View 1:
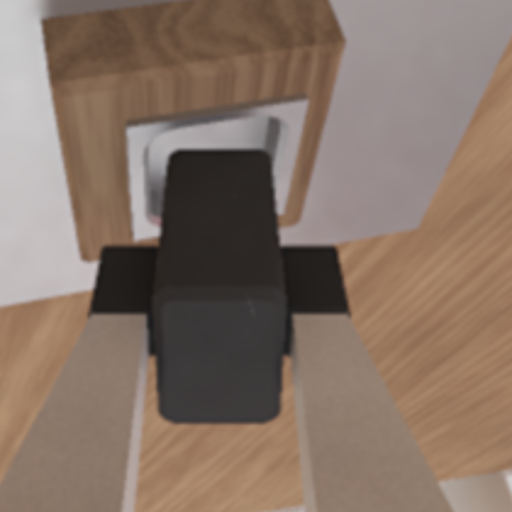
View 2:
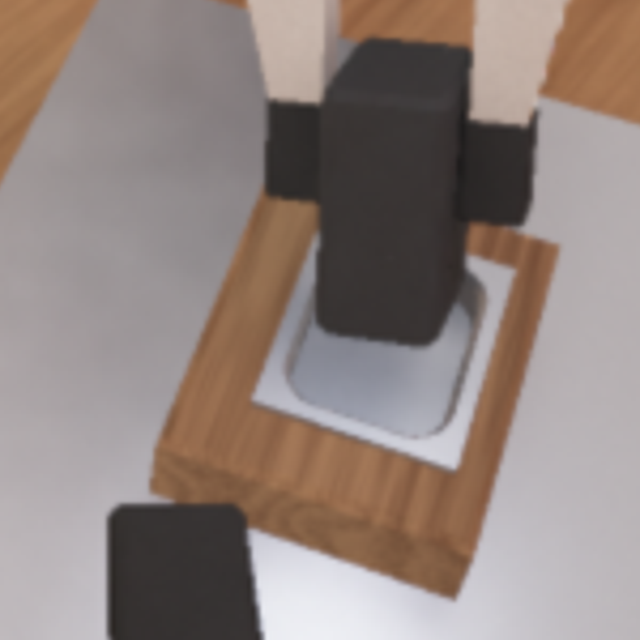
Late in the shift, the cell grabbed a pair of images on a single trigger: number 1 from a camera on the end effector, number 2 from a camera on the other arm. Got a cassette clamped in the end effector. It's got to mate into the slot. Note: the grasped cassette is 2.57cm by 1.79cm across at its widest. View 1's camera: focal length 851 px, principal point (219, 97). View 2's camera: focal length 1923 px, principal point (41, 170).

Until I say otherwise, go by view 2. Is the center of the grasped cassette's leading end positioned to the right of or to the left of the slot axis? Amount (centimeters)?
0.05 cm left

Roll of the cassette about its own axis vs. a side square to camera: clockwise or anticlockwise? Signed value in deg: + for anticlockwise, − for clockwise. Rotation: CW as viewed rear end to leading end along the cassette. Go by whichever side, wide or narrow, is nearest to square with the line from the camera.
-11

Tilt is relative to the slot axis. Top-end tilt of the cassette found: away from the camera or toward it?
The top end is tilted 26° away from the camera.

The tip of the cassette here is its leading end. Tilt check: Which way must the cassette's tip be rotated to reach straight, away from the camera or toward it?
The tip must be rotated 26° away from the camera.

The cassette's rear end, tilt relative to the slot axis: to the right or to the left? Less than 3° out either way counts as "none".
Left

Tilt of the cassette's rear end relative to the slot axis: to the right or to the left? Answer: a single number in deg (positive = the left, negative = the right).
12

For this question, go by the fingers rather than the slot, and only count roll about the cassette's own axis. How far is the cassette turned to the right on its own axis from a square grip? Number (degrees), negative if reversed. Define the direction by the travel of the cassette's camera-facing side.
0
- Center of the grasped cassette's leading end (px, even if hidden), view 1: (219, 206)
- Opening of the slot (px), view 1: (214, 175)
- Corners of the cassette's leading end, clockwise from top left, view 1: (174, 151), (264, 151), (260, 258), (177, 258)
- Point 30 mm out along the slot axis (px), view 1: (254, 332)
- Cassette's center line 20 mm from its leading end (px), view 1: (219, 281)
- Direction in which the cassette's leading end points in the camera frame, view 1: [0.00, -0.47, 0.88]
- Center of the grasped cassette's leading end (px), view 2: (391, 307)
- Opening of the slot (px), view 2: (387, 333)
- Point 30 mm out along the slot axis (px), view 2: (423, 208)
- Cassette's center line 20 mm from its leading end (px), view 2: (397, 181)
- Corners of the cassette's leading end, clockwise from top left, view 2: (358, 268), (457, 281), (427, 349), (322, 333)
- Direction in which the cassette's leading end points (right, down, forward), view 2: [0.03, 0.92, 0.38]
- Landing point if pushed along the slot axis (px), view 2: (384, 331)
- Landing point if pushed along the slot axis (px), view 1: (211, 176)

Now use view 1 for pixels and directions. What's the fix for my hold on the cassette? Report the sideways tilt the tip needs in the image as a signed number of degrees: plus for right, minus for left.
-8°

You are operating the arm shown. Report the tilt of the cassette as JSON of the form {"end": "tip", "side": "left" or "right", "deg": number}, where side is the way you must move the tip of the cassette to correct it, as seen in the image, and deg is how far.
{"end": "tip", "side": "left", "deg": 8}
